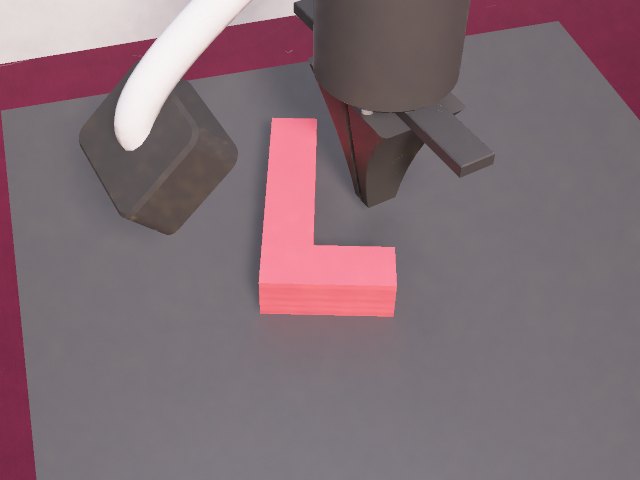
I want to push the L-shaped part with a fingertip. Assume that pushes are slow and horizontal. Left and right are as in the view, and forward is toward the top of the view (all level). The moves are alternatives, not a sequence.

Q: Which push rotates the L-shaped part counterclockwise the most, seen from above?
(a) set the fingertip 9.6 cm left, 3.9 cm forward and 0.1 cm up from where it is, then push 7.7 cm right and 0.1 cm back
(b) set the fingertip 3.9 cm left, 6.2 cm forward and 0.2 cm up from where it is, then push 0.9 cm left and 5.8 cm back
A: (b)

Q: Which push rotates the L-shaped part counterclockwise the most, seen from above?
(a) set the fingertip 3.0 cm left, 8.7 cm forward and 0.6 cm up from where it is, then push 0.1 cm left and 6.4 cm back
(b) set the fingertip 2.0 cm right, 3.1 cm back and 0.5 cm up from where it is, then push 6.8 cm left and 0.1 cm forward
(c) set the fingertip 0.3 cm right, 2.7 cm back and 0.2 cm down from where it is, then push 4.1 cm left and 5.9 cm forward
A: (c)

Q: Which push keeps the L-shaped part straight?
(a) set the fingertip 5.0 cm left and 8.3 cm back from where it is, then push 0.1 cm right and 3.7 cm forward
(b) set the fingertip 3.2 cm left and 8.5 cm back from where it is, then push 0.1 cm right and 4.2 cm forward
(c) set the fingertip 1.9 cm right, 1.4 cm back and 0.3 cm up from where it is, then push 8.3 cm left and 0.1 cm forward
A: (b)

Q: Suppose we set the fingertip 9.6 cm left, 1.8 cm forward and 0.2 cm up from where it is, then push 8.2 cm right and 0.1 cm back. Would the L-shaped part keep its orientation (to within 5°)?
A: No.

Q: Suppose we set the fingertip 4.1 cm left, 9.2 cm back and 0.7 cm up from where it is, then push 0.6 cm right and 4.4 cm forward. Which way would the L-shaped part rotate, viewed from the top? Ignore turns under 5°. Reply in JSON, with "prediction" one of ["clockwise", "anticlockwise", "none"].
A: {"prediction": "none"}

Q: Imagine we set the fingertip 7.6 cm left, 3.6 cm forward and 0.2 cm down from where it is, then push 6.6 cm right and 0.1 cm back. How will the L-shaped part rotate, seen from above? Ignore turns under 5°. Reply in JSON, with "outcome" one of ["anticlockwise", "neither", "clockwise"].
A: {"outcome": "clockwise"}

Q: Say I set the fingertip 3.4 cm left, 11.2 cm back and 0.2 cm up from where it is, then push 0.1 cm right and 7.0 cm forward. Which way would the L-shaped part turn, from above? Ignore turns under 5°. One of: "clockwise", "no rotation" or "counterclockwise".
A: no rotation

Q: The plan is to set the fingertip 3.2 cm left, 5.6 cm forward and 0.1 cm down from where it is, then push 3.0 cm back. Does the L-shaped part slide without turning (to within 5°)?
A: Yes.
